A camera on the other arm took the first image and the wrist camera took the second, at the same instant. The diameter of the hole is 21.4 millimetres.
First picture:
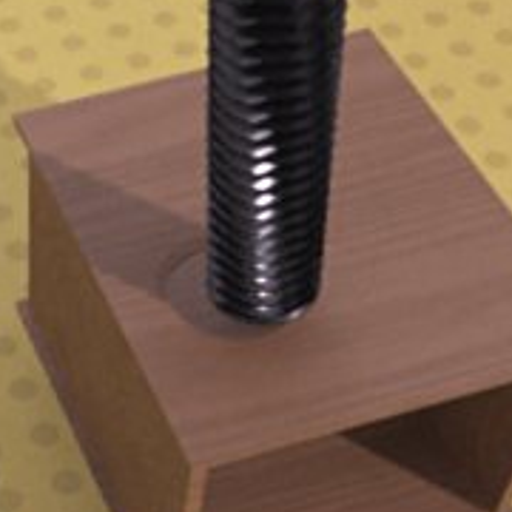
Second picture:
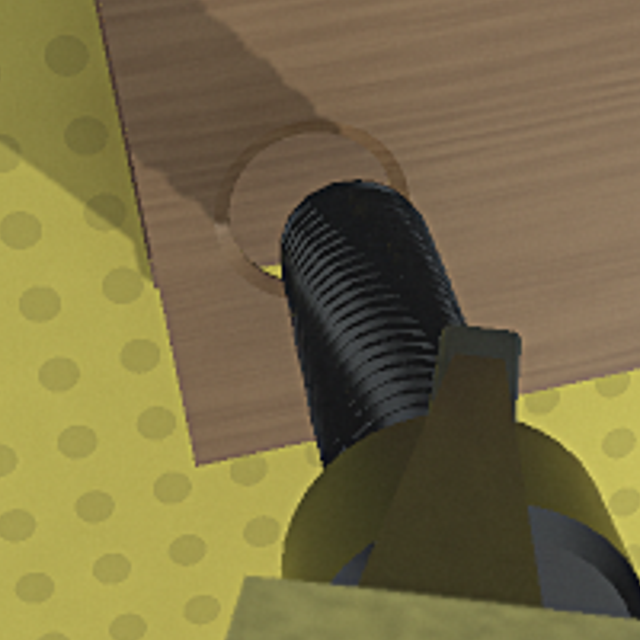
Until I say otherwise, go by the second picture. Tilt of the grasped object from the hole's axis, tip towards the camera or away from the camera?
Away
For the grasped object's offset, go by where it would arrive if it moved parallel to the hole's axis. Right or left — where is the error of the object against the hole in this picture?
Right
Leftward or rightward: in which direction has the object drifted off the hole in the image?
Rightward
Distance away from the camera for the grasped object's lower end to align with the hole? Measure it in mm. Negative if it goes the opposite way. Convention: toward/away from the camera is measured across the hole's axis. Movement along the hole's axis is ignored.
-5.5
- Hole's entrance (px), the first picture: (227, 286)
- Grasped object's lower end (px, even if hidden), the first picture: (263, 287)
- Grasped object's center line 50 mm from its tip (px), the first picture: (274, 46)
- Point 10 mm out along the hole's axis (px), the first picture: (234, 246)
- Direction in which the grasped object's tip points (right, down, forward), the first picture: [0.14, 0.62, 0.77]
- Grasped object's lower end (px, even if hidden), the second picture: (354, 248)
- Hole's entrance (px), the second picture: (313, 212)
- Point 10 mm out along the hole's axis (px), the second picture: (327, 244)
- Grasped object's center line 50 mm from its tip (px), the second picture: (406, 423)
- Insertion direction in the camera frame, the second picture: [-0.28, -0.46, 0.84]
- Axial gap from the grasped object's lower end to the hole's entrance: 3.1 mm
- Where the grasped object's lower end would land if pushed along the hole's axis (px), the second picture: (349, 238)
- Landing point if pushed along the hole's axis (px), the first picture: (260, 299)
